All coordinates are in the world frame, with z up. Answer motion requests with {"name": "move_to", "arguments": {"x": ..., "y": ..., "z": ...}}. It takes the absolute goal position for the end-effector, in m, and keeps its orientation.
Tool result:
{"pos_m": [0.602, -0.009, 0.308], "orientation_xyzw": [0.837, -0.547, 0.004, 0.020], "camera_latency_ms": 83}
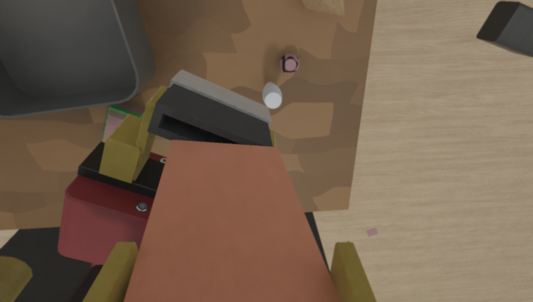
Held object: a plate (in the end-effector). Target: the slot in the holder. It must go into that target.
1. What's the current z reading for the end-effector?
0.308 m
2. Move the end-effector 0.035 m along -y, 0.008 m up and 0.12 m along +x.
{"name": "move_to", "arguments": {"x": 0.722, "y": -0.044, "z": 0.316}}
